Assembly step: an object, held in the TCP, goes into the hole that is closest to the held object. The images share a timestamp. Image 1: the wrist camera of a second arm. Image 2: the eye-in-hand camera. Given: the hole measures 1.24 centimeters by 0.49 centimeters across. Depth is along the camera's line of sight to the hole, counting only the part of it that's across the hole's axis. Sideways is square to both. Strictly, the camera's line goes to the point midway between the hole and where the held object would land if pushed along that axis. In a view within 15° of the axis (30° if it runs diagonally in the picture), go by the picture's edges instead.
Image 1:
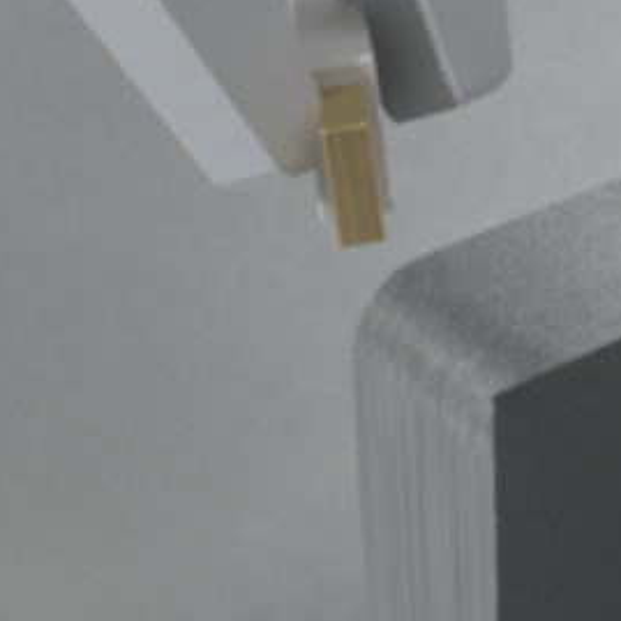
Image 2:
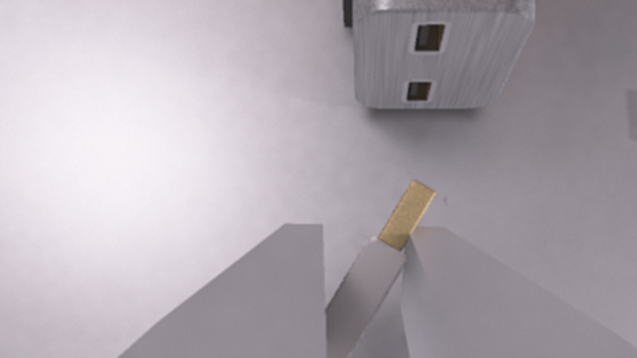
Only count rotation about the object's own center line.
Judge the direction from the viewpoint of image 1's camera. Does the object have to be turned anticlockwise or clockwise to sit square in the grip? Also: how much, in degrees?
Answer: 3 degrees anticlockwise
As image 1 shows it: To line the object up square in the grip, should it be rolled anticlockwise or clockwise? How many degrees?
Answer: 3 degrees anticlockwise
